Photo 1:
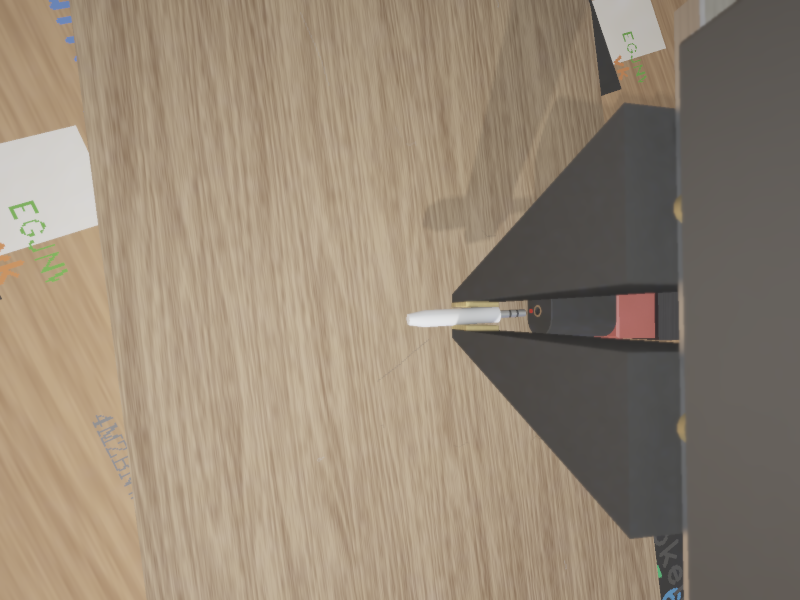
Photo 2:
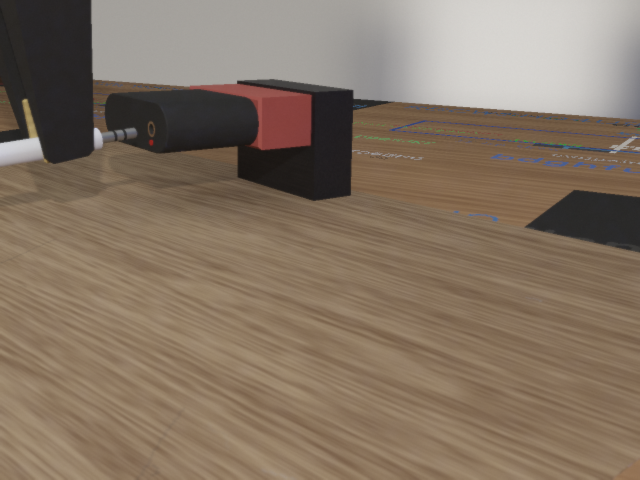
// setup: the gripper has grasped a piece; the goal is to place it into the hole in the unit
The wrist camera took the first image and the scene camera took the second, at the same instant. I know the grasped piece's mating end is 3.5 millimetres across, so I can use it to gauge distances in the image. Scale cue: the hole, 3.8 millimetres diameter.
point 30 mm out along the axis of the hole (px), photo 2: (66, 135)
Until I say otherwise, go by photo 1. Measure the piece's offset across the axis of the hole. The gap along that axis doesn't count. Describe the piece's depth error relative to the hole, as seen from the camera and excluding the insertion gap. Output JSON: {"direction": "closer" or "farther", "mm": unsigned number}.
{"direction": "farther", "mm": 0.6}
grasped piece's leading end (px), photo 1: (525, 312)
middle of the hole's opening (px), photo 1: (537, 310)
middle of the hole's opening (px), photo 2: (151, 129)
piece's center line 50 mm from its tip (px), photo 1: (419, 318)
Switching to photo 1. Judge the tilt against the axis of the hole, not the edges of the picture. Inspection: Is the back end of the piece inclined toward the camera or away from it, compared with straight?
The back end is inclined 4° away from the camera.
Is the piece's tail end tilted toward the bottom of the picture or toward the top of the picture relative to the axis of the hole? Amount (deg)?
down, 3 degrees
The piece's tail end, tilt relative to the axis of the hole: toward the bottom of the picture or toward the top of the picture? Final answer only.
down
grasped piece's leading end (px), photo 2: (135, 132)
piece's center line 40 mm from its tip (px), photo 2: (20, 151)
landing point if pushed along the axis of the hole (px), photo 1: (536, 312)
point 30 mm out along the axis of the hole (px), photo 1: (479, 310)
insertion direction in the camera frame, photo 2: [0.80, -0.14, 0.59]
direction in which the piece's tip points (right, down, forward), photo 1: [0.96, -0.04, 0.26]
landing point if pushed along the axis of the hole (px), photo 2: (152, 131)
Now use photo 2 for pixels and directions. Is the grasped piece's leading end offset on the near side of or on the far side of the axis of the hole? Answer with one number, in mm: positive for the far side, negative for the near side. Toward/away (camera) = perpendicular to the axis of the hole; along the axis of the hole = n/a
-0.8
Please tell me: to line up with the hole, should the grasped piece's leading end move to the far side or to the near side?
far side
